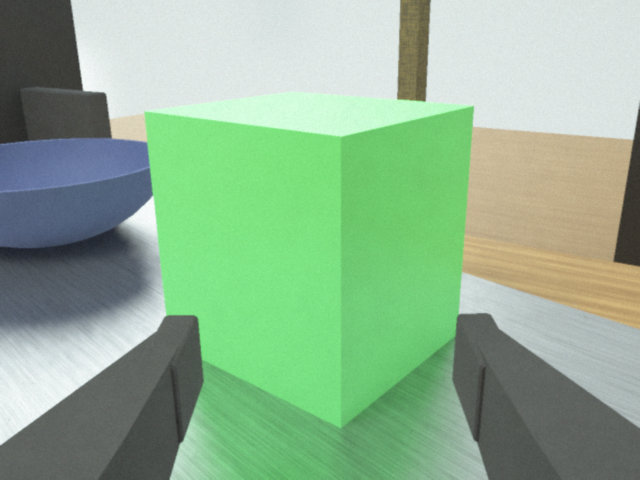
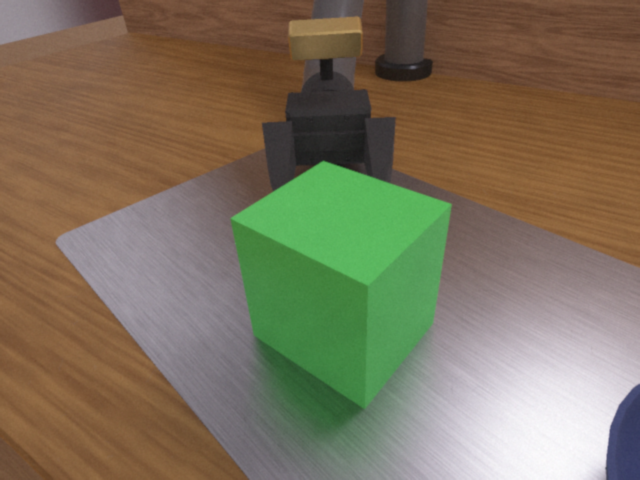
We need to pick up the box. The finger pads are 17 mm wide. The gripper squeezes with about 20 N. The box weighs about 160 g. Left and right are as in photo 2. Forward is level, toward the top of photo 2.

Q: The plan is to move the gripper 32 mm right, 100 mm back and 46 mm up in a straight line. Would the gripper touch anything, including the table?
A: Yes.
